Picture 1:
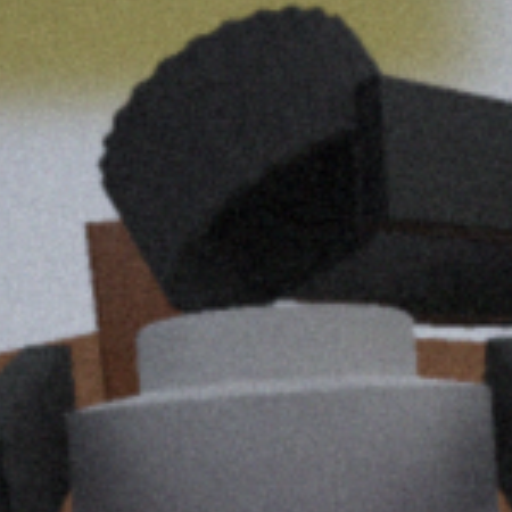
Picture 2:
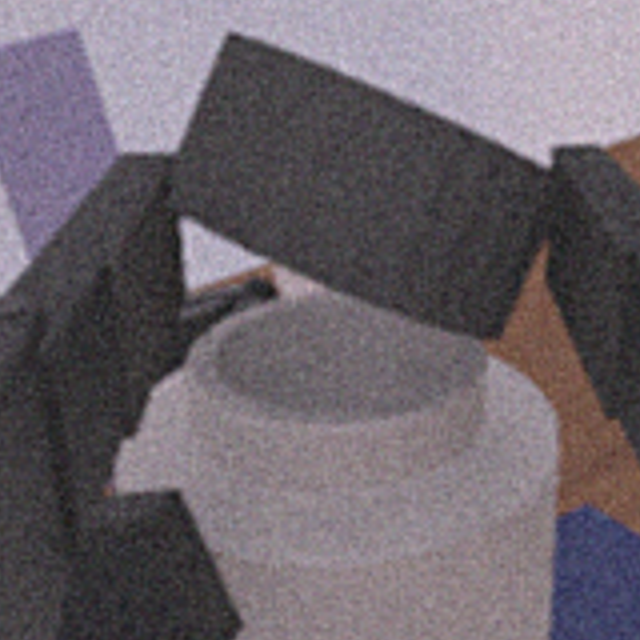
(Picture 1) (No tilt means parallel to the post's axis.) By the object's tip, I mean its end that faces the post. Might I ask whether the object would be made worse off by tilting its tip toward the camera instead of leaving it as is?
Yes

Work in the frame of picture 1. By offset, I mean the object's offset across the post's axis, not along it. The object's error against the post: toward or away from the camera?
Away

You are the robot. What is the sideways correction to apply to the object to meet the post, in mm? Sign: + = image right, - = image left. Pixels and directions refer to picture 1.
-5.7 mm

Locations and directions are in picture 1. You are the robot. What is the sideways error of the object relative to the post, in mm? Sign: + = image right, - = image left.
+5.7 mm

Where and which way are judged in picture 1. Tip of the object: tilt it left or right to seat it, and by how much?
Left by 26°

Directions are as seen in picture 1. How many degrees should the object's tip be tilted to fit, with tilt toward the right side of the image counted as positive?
-26°
